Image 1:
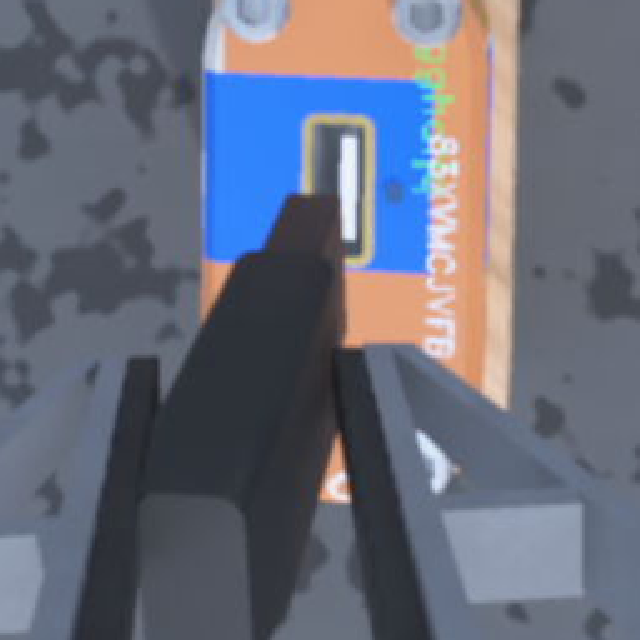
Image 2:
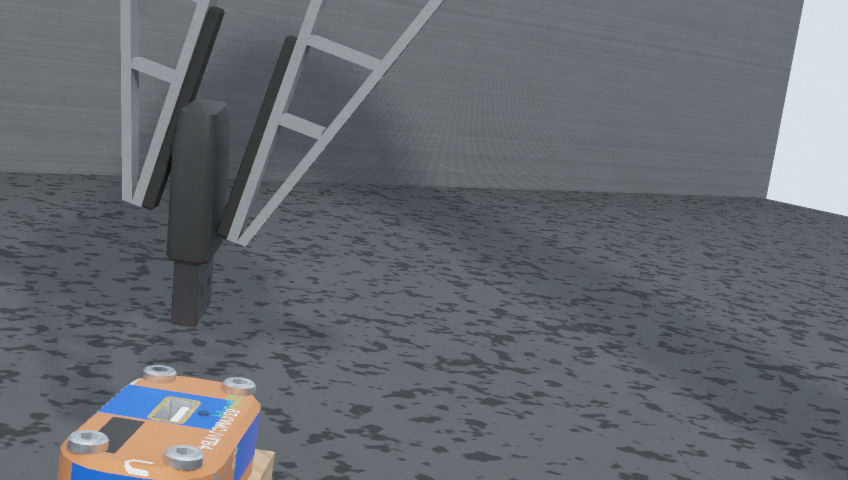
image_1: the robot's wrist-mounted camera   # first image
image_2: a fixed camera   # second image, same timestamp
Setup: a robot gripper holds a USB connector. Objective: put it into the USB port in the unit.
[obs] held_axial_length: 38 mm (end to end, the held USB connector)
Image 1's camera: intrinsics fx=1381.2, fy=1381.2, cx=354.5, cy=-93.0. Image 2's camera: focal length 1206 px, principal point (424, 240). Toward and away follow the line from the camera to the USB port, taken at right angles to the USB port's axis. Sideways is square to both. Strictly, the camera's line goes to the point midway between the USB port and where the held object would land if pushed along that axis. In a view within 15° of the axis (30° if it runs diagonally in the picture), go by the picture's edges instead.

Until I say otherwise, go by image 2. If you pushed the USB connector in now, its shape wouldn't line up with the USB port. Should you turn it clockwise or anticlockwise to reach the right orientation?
Turn it clockwise.
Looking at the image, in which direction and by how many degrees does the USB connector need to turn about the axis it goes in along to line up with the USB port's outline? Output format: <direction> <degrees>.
clockwise 2
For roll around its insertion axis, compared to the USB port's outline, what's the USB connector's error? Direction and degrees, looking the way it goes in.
Counterclockwise 2°
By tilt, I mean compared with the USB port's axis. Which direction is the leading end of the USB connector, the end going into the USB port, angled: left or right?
right
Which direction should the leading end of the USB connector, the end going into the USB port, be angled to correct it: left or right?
left
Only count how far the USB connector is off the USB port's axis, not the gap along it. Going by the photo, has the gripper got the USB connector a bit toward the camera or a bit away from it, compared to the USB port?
A bit toward the camera, 1 mm.
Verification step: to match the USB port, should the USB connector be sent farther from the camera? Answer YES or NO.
YES
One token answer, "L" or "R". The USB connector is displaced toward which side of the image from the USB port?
R
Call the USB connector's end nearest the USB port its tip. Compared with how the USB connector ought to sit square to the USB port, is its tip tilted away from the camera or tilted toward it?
Away from the camera
